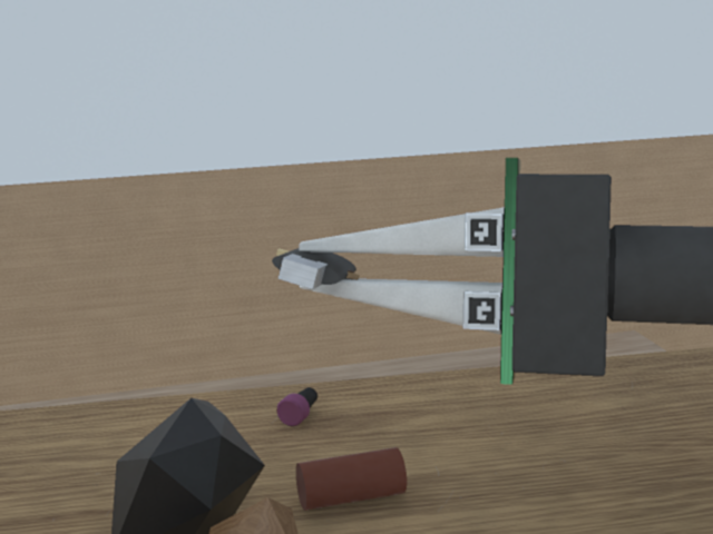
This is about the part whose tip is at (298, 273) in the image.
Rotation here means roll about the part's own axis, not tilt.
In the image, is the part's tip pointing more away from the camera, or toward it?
toward
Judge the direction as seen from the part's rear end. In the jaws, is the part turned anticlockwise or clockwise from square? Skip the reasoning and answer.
anticlockwise
